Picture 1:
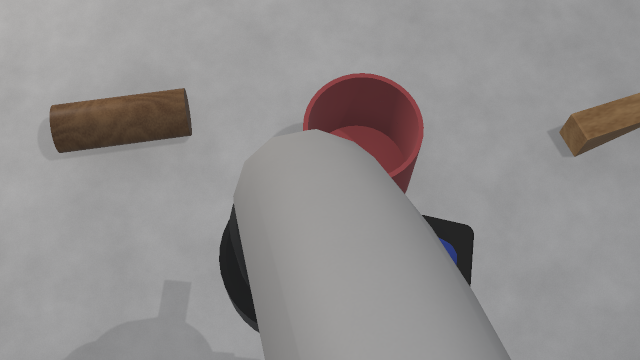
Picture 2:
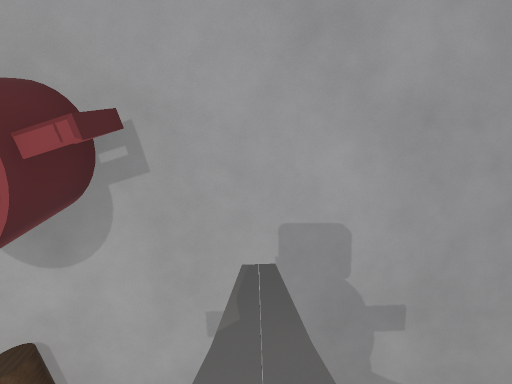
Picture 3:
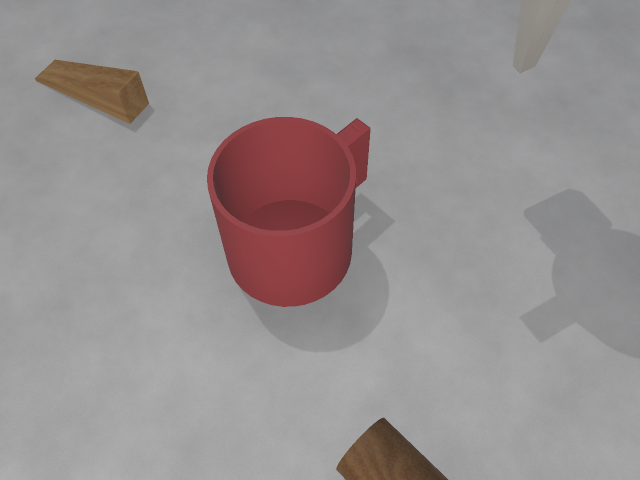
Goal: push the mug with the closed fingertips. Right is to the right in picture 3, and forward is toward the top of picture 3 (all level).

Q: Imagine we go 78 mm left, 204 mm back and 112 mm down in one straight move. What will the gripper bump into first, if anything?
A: The rod
